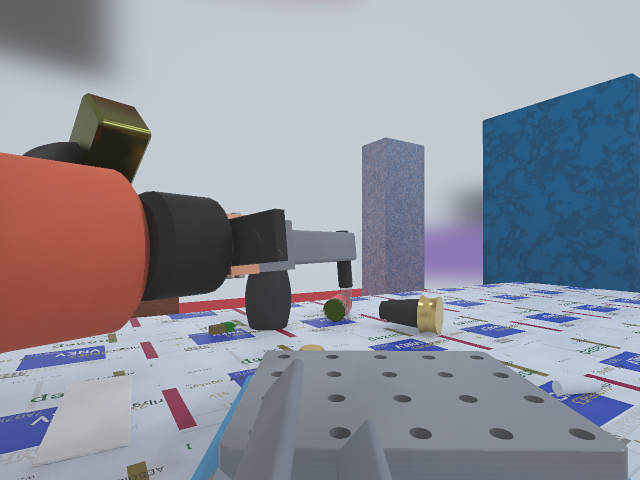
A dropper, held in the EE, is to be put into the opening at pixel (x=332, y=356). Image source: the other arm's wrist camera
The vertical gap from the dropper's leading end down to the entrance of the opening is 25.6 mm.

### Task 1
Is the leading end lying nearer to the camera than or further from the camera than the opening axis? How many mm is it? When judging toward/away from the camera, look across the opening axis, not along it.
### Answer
Unclear from this view: somewhere between 2.0 mm further and 12.0 mm further. I'd look again from closer, or from another side.

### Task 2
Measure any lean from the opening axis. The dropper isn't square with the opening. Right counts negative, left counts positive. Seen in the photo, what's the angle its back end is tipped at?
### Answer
5°

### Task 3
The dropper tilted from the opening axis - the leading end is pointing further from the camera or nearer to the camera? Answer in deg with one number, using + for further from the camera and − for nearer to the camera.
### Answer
-3
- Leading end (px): [348, 318]
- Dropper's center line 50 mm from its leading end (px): [342, 250]
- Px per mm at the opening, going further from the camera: 0.4
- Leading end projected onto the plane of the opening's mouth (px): [348, 354]
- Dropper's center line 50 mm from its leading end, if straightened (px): [348, 249]
